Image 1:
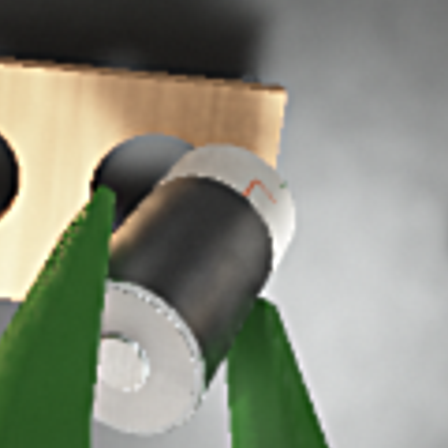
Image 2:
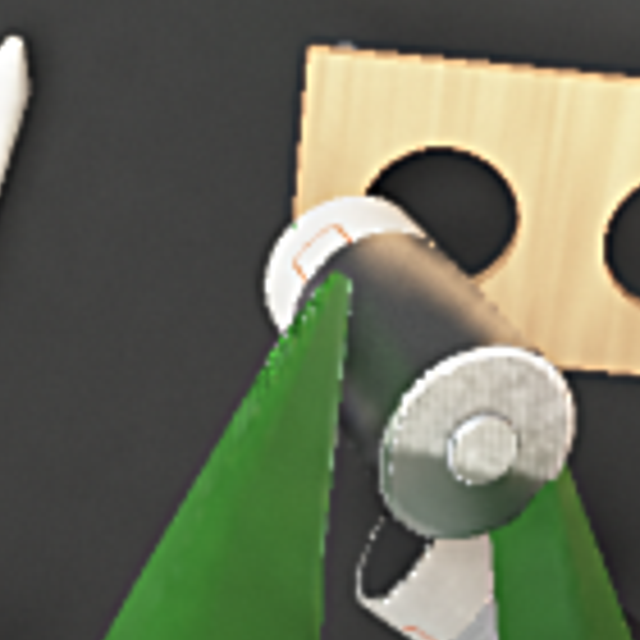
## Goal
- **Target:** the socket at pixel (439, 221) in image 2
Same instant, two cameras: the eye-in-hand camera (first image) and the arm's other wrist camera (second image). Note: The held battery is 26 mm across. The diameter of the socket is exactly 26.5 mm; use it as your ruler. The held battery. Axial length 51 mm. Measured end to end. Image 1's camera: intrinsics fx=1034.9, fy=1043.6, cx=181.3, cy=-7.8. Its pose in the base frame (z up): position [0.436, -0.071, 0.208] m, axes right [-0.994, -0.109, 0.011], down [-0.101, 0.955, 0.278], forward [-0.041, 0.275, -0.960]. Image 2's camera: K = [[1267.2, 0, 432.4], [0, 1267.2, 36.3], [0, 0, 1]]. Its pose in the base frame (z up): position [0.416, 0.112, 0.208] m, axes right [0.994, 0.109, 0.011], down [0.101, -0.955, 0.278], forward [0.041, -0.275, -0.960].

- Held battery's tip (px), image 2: [346, 273]
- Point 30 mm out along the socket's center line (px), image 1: [151, 274]
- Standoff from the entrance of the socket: 11.7 mm
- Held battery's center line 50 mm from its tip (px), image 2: [480, 446]
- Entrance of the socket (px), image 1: [154, 194]
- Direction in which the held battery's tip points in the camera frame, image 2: [-0.38, -0.25, 0.89]
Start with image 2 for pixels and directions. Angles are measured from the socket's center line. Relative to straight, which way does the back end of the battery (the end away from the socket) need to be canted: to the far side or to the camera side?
Far side
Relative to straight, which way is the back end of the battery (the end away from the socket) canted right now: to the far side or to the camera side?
Camera side
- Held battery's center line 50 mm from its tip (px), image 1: [121, 359]
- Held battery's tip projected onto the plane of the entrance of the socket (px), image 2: [350, 240]
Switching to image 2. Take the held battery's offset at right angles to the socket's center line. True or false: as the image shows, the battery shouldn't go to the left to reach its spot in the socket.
True
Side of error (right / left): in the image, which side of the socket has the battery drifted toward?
Left
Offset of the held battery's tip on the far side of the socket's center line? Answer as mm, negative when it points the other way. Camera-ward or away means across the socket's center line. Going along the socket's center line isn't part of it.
4.0
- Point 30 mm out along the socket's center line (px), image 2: [443, 310]
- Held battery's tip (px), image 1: [229, 206]
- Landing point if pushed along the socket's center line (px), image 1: [226, 178]
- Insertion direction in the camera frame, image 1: [-0.01, -0.28, 0.96]
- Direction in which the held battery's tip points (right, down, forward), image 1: [0.36, -0.27, 0.89]
